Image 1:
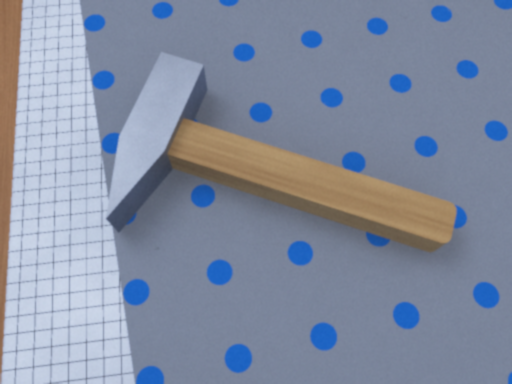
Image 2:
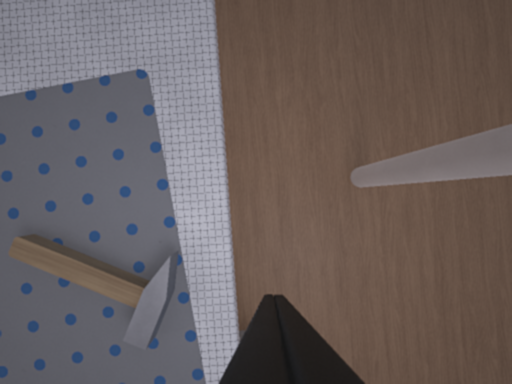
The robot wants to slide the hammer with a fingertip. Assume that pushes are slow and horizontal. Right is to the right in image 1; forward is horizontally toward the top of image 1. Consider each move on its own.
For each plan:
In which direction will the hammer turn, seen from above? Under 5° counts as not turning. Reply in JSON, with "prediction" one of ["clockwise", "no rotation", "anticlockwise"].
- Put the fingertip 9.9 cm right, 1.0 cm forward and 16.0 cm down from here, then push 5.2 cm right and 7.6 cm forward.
{"prediction": "anticlockwise"}
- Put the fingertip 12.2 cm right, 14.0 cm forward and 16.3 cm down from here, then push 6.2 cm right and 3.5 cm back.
{"prediction": "clockwise"}
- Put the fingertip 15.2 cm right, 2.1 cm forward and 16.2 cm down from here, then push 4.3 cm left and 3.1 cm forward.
{"prediction": "clockwise"}
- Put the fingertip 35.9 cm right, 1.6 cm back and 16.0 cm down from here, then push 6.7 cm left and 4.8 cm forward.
{"prediction": "no rotation"}
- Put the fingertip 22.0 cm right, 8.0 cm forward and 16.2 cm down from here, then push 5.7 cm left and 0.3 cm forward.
{"prediction": "clockwise"}
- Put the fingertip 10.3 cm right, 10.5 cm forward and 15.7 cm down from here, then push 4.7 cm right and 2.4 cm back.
{"prediction": "no rotation"}
